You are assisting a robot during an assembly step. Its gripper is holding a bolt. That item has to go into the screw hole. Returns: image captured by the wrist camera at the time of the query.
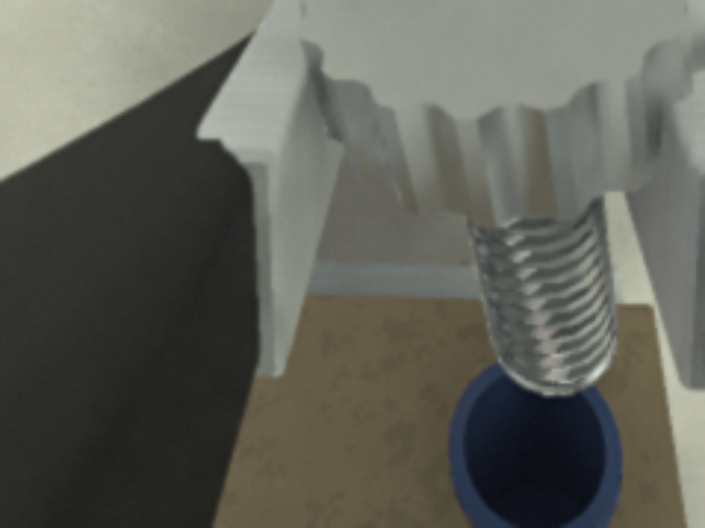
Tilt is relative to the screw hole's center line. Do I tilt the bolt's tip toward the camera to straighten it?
No.
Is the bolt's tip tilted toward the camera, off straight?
Yes.
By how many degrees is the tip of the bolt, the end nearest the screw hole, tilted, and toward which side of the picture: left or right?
5° to the right
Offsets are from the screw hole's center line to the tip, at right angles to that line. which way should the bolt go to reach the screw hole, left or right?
left
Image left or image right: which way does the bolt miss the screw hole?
Image right
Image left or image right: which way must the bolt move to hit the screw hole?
Image left
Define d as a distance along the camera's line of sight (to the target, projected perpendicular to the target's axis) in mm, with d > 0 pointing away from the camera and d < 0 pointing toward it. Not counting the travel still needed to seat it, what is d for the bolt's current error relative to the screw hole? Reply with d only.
5.8
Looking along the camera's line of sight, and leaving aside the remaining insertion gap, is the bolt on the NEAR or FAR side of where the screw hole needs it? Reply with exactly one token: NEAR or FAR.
FAR
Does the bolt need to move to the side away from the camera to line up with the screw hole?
No
